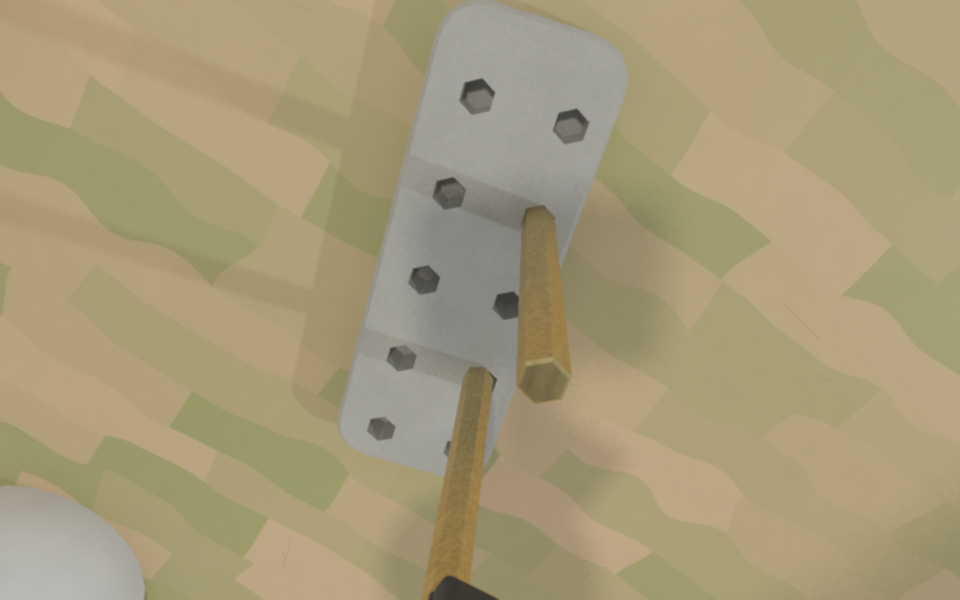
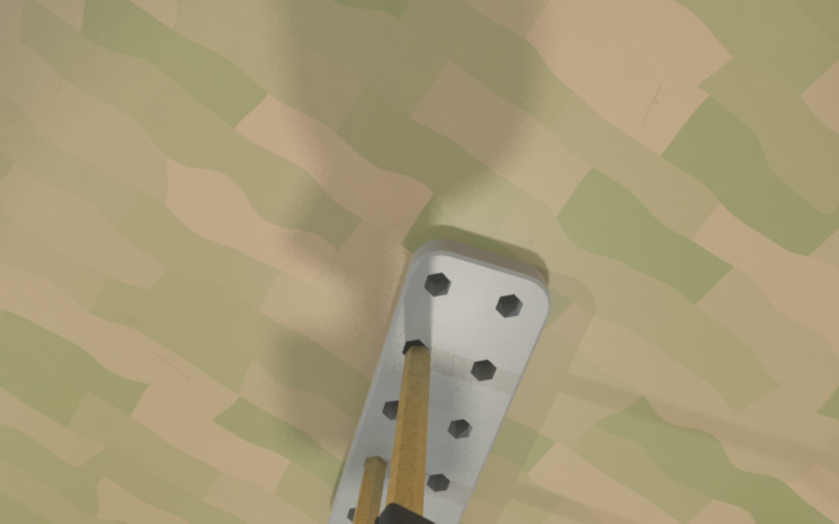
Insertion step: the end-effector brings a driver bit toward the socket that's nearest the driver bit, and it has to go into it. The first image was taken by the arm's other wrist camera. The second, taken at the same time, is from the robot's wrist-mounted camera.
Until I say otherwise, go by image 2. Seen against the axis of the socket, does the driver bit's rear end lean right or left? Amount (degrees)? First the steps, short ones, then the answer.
Leading end at [418, 355]
50 mm back along its center line: [408, 462]
If it were straight, that would be at [405, 468]
The difference has a component of 2.1 px right
At about 4.4 px/mm, that's 2.1 / 4.4 = 0.5 mm
Its rear end leans asin(0.5 / 50) = 1° that way, so its leading end points left
=> Right, 1°

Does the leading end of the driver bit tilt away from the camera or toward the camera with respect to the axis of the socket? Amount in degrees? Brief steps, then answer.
Leading end at [418, 355]
50 mm back along its center line: [408, 462]
If it were straight, that would be at [405, 468]
The difference has a component of 5.8 px toward the camera
At about 3.52 px/mm, that's 5.8 / 3.52 = 1.6 mm
Its rear end leans asin(1.6 / 50) = 2° that way, so its leading end points away from the camera
=> Away, 2°

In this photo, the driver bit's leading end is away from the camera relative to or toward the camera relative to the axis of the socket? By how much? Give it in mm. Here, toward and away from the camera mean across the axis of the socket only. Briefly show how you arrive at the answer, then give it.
Image 2: leading end at [418, 355], socket at [415, 350]
Image 1: leading end at [478, 377], socket at [481, 382]
Let g be the gap along the axis, d the offset away from image 2's camera, and s the offset to the right in image 2
s ≈ 1.1 mm
In image 2 it looks 1.3 mm out along the axis: 0.51 g + 0.86 d = 1.3
In image 1 it looks -1.1 mm out along the axis: 0.5 g - 0.86 d + 0.01 s = -1.1
Solving: g = 0.2 mm, d = 1.4 mm
=> Away, 1.4 mm

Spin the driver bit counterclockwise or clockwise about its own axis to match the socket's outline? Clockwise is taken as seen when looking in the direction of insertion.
Counterclockwise

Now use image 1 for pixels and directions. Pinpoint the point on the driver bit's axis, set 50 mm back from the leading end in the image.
[457, 511]

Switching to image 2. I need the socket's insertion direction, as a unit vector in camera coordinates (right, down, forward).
[0.05, -0.37, 0.93]

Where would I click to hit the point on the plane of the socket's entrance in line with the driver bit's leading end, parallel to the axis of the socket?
[418, 354]

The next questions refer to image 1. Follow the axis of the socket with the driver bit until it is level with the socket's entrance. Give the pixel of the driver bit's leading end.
[478, 376]

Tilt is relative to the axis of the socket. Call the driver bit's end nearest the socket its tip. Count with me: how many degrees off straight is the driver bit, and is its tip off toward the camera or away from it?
2 degrees, toward the camera.

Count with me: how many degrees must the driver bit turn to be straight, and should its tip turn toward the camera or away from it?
2 degrees, away from the camera.
